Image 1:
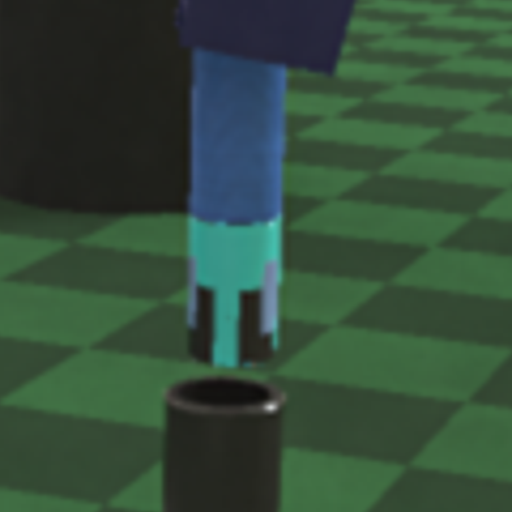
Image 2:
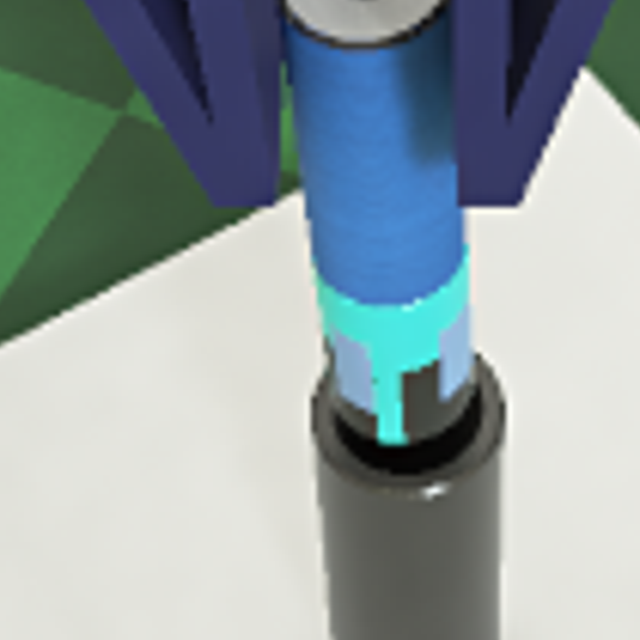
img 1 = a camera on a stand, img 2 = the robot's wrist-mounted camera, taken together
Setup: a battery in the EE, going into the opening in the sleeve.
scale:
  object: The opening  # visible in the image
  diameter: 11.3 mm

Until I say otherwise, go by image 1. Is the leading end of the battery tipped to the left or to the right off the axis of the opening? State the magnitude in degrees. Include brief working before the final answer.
Leading end at [231, 355]
30 mm back along its center line: [238, 107]
If it were straight, that would be at [240, 105]
The difference has a component of 2.0 px to the left
At about 8.73 px/mm, that's 2.0 / 8.73 = 0.2 mm
Its back end leans asin(0.2 / 30) = 0° that way
Answer: 0 degrees
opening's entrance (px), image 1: [224, 392]
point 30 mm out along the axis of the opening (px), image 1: [233, 146]
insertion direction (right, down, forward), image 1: [-0.05, 0.96, 0.27]
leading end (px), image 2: [401, 381]
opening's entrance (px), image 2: [407, 408]
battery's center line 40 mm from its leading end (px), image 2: [368, 22]
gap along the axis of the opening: 4.8 mm
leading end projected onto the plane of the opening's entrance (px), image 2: [403, 415]
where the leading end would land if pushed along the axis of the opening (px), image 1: [230, 393]
